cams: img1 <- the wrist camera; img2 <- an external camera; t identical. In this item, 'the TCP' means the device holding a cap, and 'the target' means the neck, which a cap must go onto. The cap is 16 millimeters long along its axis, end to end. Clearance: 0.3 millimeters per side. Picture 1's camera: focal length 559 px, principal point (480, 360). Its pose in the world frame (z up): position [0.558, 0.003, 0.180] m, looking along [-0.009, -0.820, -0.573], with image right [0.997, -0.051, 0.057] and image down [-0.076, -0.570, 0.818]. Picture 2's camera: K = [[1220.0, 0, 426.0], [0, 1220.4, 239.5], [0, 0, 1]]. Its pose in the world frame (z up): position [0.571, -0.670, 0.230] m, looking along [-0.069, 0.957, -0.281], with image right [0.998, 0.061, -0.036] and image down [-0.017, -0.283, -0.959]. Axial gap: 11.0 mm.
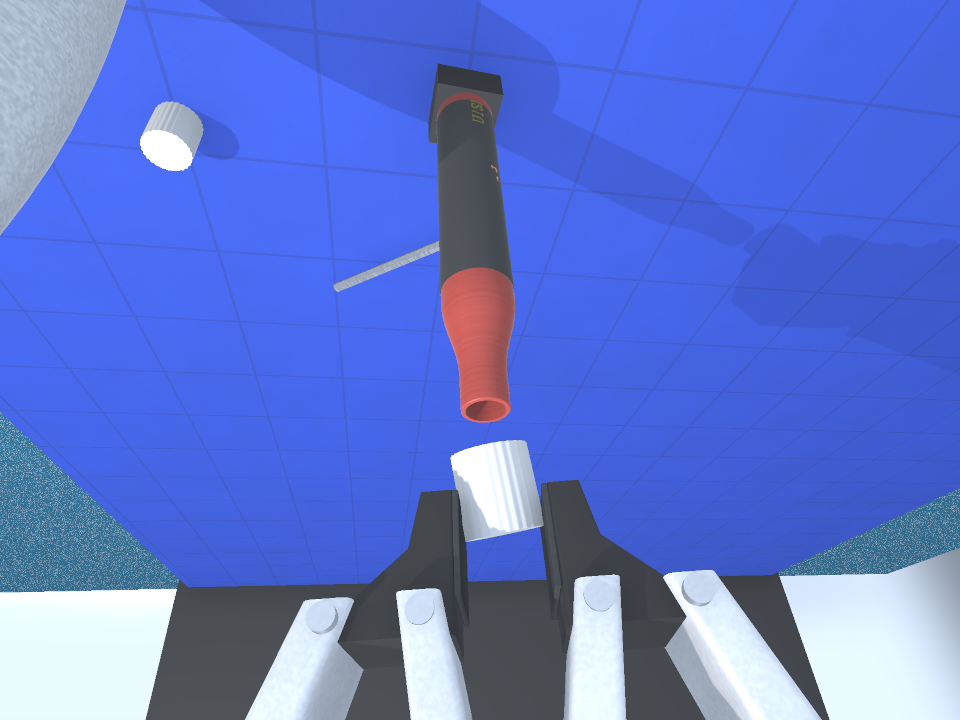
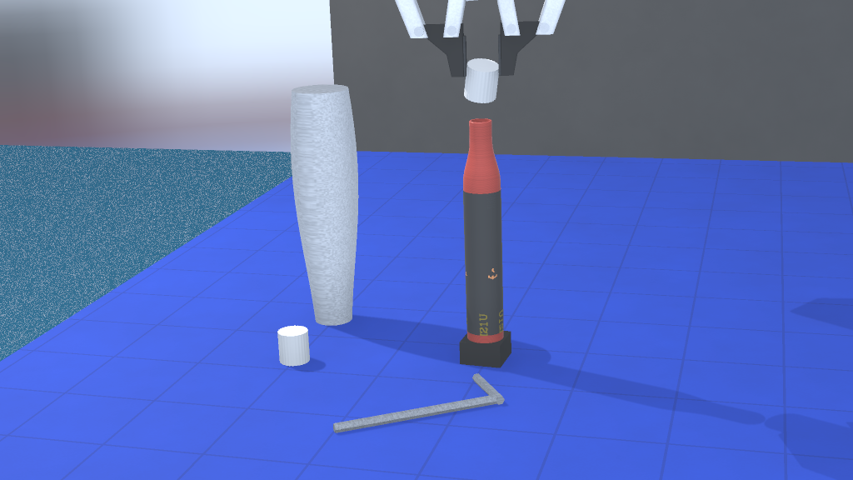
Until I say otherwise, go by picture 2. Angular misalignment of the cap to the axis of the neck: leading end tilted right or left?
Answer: left
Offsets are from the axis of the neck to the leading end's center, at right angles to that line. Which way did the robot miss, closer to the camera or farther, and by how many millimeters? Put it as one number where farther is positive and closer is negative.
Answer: +4 mm
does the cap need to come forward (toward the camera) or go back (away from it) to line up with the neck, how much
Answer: forward, 4 mm
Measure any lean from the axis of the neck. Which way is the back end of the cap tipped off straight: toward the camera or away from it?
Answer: The back end is tipped toward the camera.
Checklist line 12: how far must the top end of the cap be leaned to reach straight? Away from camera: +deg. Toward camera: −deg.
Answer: 16°
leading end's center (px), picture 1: (488, 450)
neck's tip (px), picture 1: (485, 411)
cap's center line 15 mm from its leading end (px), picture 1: (504, 528)
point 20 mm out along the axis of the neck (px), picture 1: (492, 501)
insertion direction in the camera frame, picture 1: [-0.06, -0.82, 0.57]
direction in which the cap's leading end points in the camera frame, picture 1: [-0.19, -0.93, 0.32]
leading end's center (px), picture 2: (479, 96)
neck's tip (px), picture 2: (480, 120)
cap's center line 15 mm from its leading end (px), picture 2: (483, 66)
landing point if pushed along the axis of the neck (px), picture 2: (480, 119)
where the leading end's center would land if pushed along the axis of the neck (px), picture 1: (485, 402)
